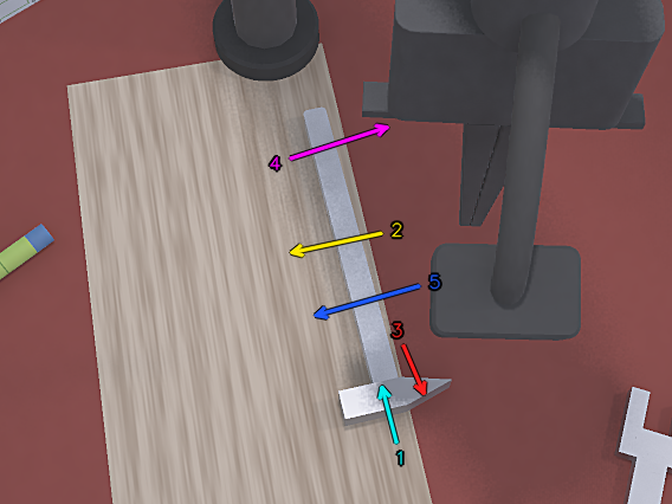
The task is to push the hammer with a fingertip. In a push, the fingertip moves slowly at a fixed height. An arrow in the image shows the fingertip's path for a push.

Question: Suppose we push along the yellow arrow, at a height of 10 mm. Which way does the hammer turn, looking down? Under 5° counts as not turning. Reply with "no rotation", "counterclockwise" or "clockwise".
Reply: counterclockwise
